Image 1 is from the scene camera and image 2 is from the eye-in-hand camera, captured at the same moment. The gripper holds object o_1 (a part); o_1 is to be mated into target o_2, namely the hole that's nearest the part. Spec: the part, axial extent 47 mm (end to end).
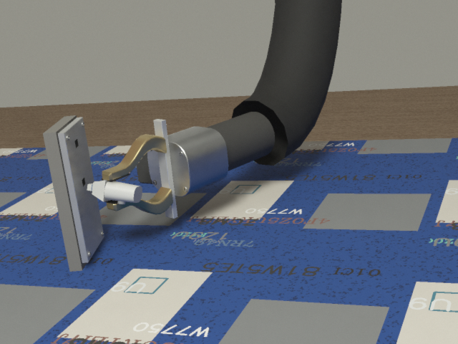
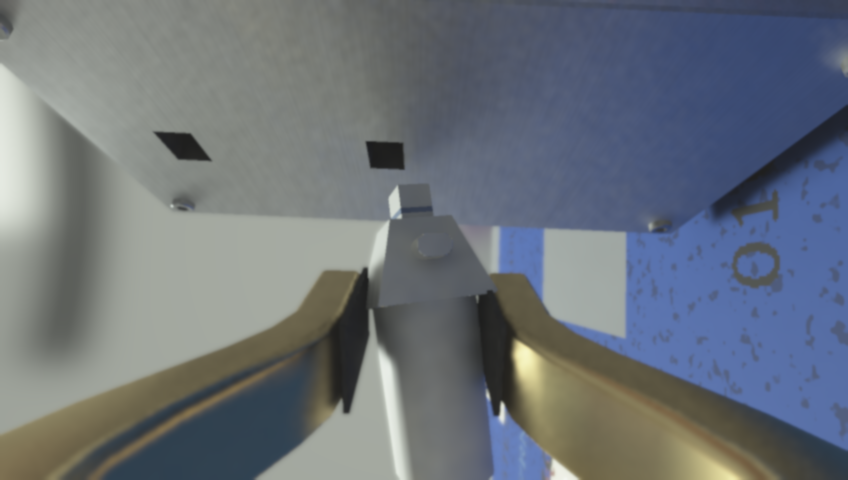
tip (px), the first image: (89, 186)
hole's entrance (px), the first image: (83, 182)
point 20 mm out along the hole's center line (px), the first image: (105, 179)
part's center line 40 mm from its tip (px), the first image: (130, 193)
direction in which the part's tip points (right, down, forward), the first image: [-0.95, -0.14, 0.27]
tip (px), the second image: (408, 190)
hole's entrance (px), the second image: (386, 156)
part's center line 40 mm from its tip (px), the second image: (437, 426)
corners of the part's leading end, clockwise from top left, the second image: (397, 184), (429, 182), (417, 195), (388, 197)
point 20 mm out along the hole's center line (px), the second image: (376, 264)
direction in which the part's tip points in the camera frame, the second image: [-0.13, -0.98, 0.15]
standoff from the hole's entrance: 0.0050 m
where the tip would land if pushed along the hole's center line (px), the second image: (409, 165)
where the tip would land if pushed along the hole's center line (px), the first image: (83, 187)
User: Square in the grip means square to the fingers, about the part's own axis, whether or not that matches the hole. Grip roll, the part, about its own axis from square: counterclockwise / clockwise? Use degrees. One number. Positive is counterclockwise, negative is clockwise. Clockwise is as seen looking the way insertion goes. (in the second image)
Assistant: -16
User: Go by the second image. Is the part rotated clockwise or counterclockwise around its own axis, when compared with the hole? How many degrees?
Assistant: clockwise, 14°
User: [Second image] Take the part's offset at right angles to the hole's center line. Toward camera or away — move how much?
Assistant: 2.5 mm toward the camera.
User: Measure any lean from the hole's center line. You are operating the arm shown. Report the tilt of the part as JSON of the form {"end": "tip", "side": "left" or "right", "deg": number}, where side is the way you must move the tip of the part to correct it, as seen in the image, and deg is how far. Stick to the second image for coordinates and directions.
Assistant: {"end": "tip", "side": "right", "deg": 11}
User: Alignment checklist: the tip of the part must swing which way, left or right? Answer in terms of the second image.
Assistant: right
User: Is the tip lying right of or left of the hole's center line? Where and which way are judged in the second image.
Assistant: right
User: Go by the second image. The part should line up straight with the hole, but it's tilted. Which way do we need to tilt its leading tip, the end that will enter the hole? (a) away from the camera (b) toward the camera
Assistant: a
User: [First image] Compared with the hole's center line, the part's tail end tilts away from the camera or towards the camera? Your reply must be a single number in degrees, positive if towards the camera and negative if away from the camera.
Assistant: 10
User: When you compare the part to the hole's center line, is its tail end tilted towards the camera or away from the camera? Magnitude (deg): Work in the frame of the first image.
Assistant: towards, 10°
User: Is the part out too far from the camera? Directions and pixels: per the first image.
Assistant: No
